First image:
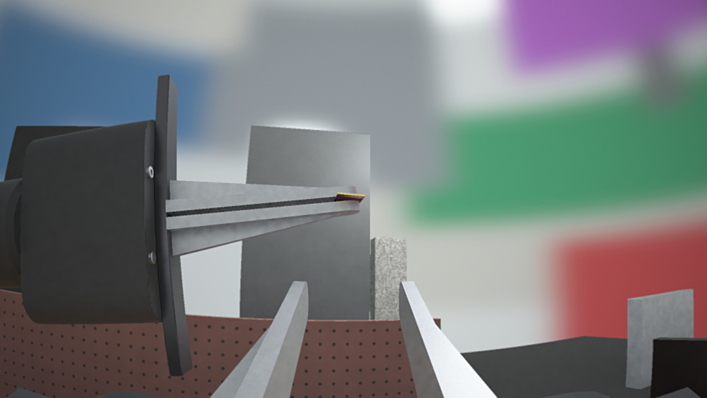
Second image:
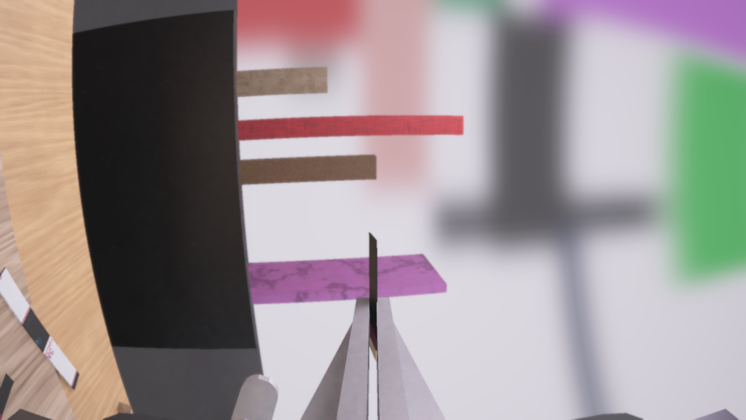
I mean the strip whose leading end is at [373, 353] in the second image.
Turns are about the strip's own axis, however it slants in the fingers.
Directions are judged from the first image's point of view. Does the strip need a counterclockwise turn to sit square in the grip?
Yes

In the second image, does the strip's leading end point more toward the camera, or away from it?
Away
